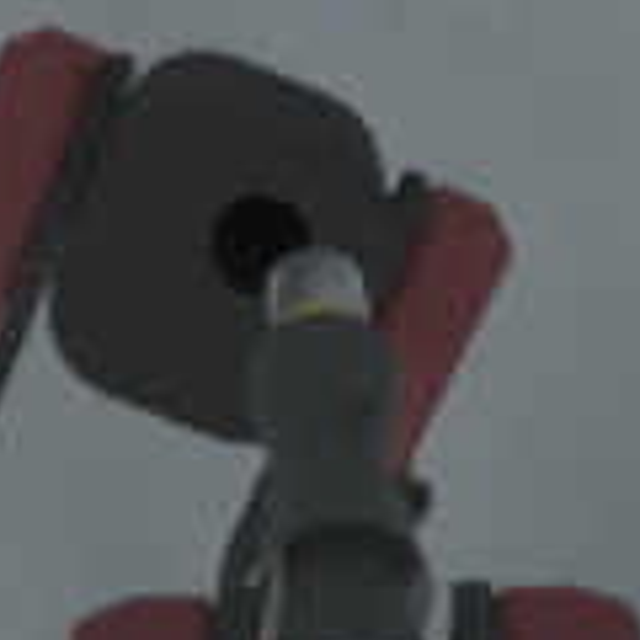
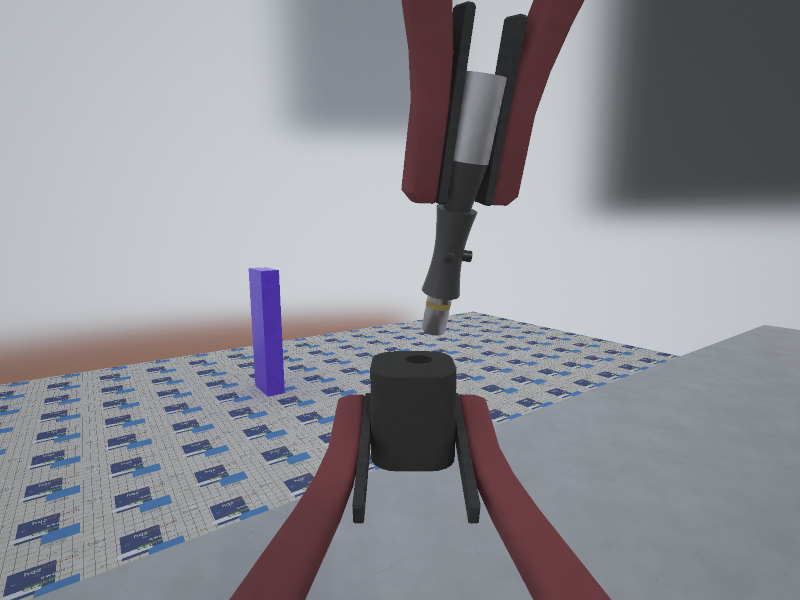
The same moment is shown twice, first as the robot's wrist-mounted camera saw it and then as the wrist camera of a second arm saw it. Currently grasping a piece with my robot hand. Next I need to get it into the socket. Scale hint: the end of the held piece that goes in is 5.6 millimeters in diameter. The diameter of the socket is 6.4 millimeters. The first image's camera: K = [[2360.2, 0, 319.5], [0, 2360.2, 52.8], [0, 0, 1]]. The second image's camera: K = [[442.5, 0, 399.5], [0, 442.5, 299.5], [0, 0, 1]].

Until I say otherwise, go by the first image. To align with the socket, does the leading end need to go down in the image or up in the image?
Up

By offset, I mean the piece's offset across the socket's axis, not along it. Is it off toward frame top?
No

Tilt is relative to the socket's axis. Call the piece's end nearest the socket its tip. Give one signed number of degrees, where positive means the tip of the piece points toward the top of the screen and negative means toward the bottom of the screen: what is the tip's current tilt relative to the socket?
16

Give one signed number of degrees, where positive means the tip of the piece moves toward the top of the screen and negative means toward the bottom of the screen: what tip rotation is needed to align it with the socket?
-16

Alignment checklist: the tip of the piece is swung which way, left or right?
left

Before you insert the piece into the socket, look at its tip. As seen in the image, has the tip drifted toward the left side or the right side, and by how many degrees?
The left side, 2 degrees

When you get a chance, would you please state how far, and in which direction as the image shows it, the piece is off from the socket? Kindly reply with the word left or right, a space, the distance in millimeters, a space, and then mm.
right 3.2 mm

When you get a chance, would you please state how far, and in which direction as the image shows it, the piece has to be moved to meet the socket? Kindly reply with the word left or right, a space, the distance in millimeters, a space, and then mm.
left 3.2 mm
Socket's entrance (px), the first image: [260, 245]
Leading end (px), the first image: [314, 287]
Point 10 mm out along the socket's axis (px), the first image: [258, 286]
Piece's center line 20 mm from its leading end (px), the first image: [334, 490]
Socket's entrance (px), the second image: [419, 359]
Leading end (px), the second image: [433, 329]
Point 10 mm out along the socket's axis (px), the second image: [419, 317]
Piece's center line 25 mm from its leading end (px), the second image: [453, 225]
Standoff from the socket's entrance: 0.70 cm
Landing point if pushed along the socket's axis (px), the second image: [432, 358]
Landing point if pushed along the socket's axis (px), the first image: [313, 259]

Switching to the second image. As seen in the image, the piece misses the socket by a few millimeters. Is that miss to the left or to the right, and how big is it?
To the right, 3.3 mm

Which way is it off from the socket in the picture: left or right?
Right

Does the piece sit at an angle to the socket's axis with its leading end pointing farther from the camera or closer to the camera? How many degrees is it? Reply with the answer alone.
14° farther
